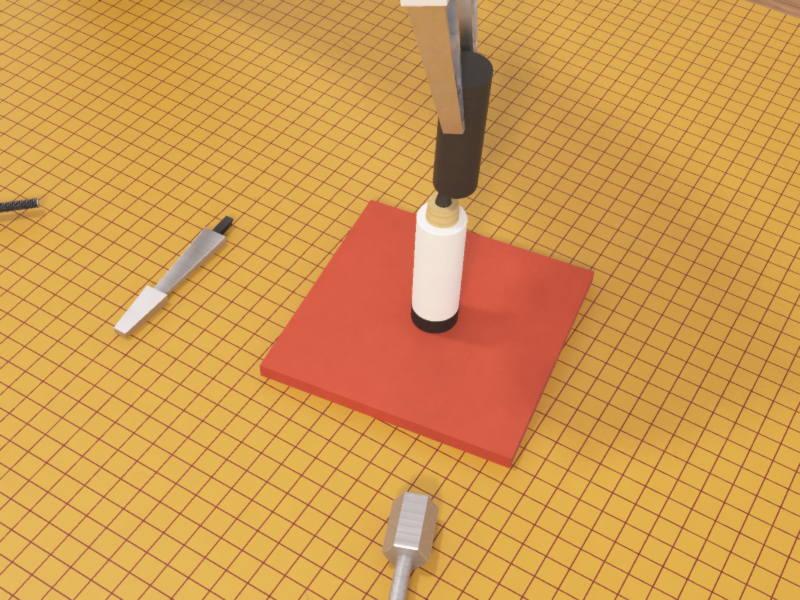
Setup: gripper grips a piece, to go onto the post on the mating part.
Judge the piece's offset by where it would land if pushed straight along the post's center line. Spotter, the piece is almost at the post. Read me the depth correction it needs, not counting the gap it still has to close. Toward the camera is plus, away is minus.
+4.0 mm
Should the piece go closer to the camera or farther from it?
Closer
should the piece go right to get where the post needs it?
no
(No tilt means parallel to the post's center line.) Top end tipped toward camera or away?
toward
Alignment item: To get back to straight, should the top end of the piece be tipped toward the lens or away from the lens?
The top end should be tipped 6.1° away from the lens.
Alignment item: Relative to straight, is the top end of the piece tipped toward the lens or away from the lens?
The top end is tipped 6.1° toward the lens.
